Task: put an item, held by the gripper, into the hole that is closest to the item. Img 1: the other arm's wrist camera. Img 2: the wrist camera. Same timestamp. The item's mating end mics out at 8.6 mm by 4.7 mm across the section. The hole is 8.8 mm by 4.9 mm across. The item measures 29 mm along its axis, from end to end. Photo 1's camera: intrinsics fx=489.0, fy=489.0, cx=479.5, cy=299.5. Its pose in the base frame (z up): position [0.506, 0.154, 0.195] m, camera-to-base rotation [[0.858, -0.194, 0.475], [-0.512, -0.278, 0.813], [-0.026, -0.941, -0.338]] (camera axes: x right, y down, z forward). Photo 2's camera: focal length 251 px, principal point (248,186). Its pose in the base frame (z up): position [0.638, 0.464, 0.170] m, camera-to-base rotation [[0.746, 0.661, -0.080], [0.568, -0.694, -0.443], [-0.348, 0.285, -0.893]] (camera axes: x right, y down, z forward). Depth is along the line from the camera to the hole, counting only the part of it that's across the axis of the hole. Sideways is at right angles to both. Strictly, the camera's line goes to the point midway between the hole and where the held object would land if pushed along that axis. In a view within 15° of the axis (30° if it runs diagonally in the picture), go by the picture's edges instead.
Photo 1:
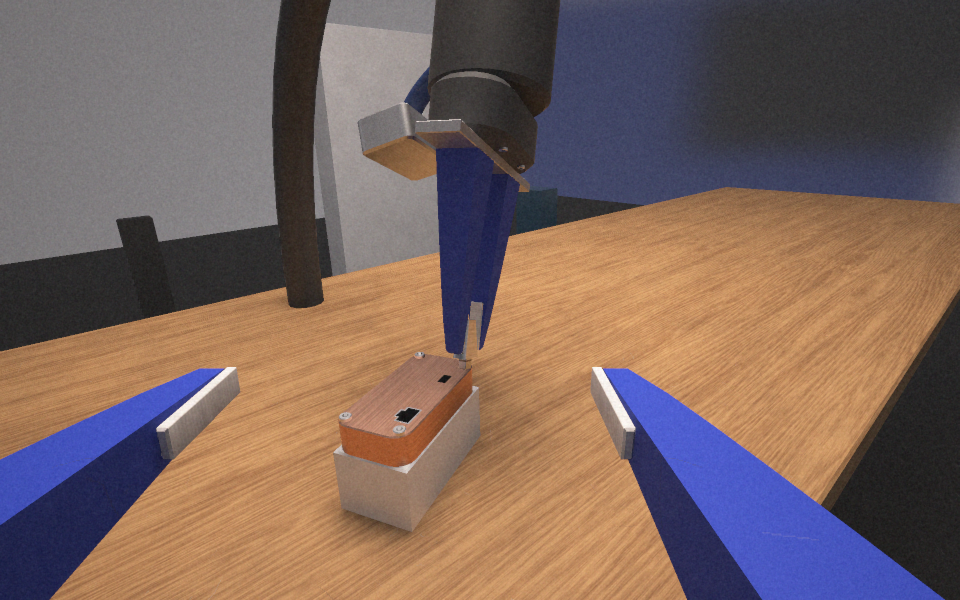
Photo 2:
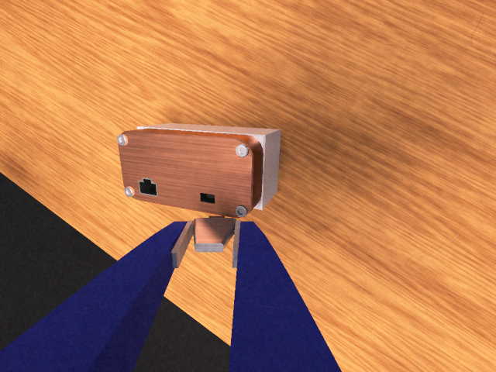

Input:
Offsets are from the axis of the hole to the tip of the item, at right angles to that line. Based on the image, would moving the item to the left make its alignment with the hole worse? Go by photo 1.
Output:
No

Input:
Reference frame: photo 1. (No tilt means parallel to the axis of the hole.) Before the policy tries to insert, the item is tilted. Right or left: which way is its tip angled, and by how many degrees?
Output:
Left, 8 degrees

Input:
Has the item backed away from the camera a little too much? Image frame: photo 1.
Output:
Yes

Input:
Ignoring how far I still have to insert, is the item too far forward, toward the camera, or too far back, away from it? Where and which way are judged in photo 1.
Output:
It's too far back.

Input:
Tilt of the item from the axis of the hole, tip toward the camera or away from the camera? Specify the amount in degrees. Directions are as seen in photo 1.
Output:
toward, 19°

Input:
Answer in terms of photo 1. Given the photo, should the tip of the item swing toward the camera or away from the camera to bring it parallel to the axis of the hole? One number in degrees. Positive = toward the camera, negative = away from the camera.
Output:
-19
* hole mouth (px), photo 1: (444,378)
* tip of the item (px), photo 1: (464,368)
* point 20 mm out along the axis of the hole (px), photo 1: (442,347)
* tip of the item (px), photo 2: (217,219)
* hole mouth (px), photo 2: (207,198)
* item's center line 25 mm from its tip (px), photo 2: (210,243)
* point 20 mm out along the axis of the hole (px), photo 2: (187,211)
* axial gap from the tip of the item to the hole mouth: 5 mm
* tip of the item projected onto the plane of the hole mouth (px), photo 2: (220,216)
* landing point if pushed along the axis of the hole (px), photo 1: (464,375)
